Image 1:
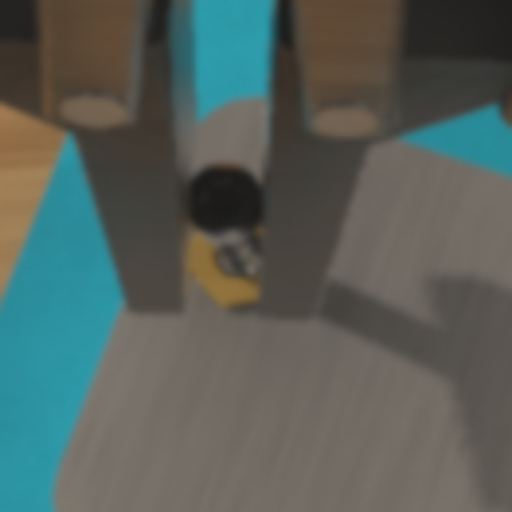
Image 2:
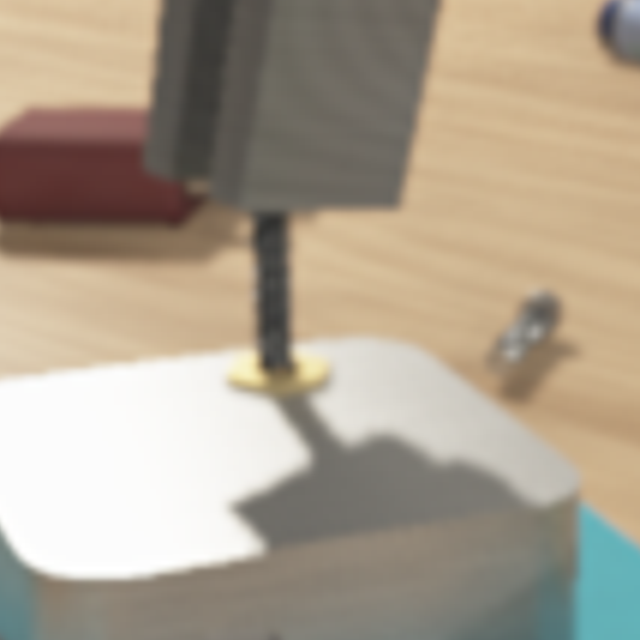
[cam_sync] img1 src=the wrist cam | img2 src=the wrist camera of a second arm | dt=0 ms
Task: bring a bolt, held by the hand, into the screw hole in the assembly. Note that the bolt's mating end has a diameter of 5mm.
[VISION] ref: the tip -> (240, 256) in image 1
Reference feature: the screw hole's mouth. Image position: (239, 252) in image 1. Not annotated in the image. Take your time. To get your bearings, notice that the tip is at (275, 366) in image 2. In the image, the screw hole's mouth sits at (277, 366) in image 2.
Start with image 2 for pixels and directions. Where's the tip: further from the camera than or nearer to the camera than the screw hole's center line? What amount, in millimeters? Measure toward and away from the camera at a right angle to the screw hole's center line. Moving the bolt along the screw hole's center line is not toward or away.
0.4 mm nearer
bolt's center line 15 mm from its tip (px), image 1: (232, 227)
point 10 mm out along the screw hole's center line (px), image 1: (233, 233)
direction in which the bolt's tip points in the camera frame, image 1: [0.05, 0.20, 0.98]
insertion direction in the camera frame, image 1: [0.06, 0.20, 0.98]
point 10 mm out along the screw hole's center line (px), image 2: (274, 283)
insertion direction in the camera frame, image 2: [0.03, 0.91, 0.42]
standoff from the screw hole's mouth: 0.2 mm
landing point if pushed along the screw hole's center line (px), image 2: (275, 367)
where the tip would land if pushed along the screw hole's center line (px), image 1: (240, 256)
